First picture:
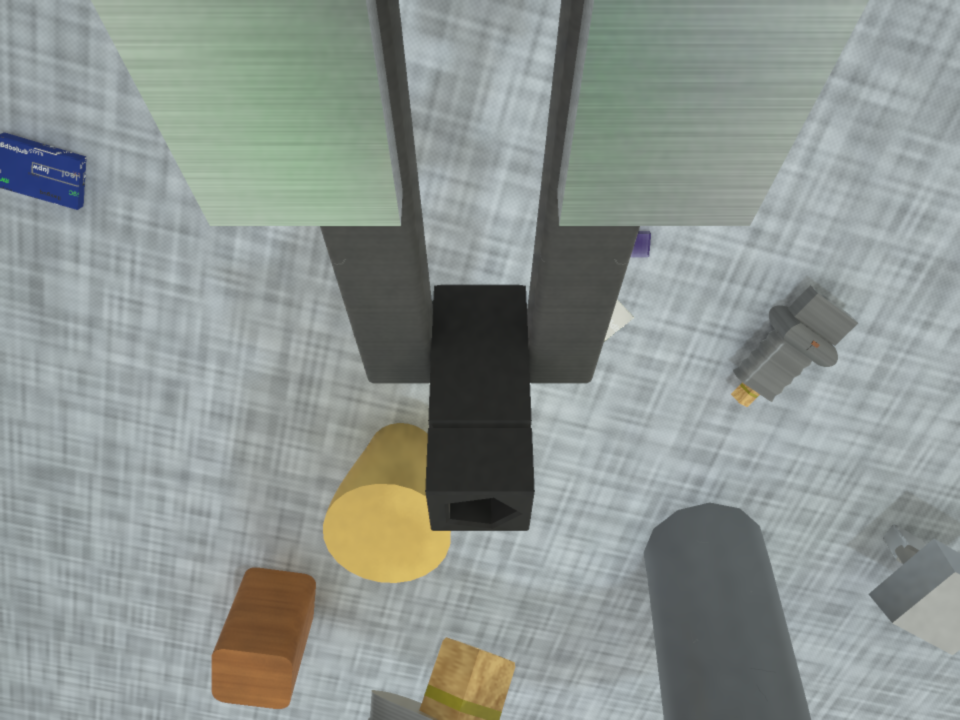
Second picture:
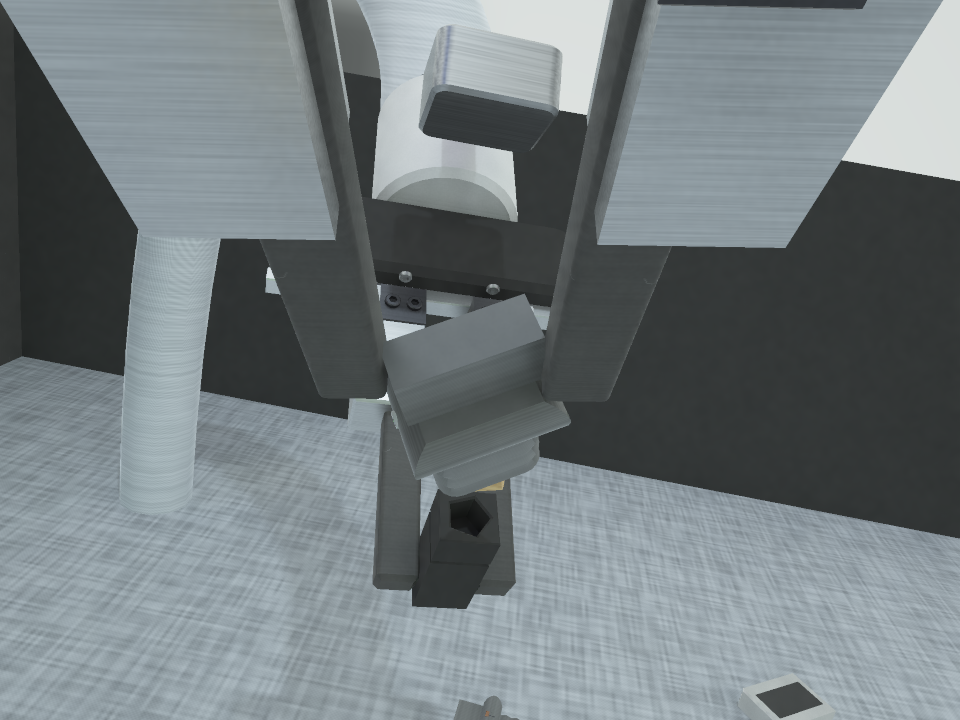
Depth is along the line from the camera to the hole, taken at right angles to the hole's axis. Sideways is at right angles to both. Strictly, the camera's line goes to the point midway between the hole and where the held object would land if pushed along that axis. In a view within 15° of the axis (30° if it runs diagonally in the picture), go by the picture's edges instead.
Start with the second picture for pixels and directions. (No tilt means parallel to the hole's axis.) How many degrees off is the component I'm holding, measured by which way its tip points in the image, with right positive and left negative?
12°
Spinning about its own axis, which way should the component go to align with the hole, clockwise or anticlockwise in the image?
It should go clockwise.
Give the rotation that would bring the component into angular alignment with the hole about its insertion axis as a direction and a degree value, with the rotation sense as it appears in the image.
clockwise 17 deg
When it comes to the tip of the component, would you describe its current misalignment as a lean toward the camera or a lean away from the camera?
Away
